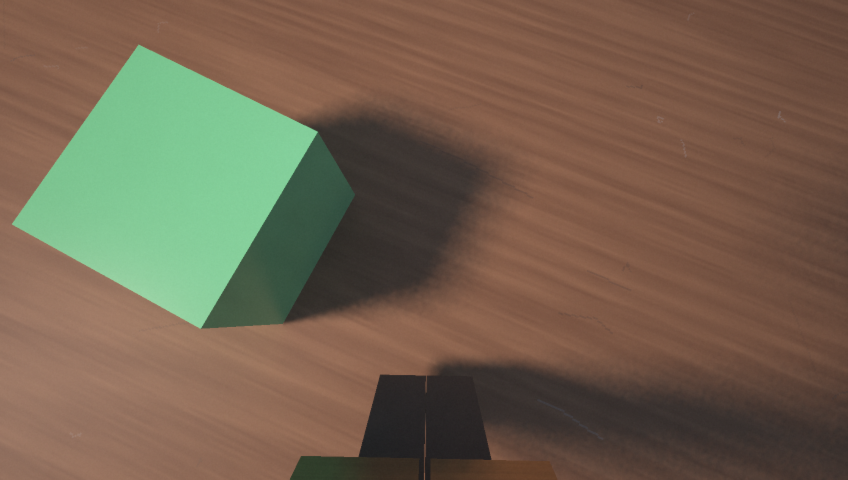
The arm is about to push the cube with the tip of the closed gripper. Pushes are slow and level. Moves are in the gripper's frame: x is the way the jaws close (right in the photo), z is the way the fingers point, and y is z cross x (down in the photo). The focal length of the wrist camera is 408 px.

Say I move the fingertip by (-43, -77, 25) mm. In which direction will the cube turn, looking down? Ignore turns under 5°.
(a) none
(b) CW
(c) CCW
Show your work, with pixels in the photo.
The push goes from (425, 406) to (302, 147).
In the photo, it goes mostly up.
The center of mass is at (222, 206). Projected to the push's height, it's at (241, 216).
The push's line passes right of the center of mass.
Pushing up, right of the center of mass, turns it counterclockwise.
Answer: c
